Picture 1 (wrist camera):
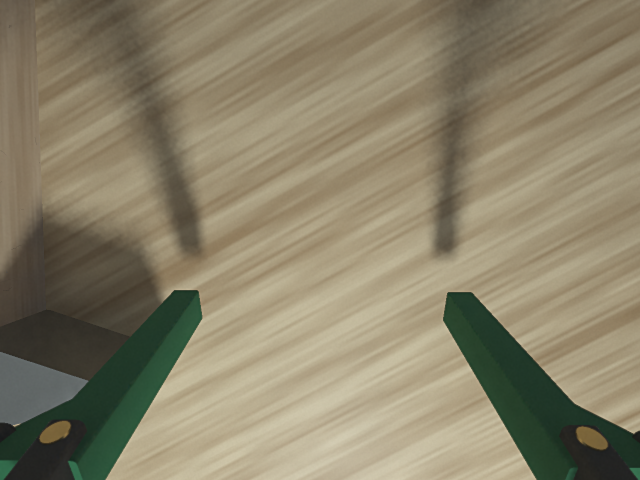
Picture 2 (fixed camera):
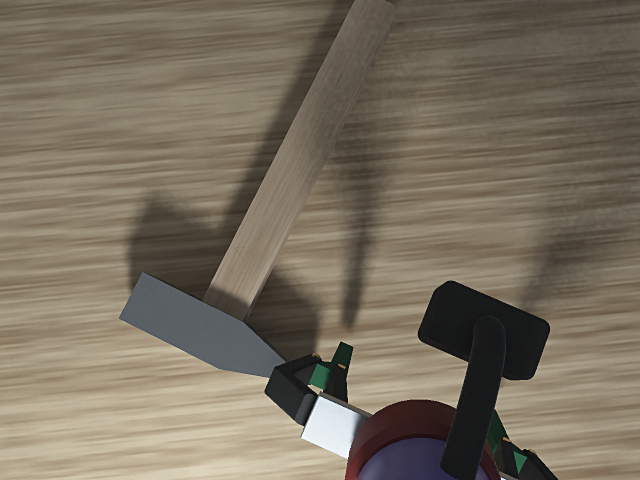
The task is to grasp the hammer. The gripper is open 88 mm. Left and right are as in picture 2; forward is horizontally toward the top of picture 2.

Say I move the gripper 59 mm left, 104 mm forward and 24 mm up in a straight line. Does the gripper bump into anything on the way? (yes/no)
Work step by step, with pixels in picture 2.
Path of the gripper's tip: [414, 383] to [320, 215]
Height above the table: 16 mm to 40 mm
Nothing is in the way.
Answer: no
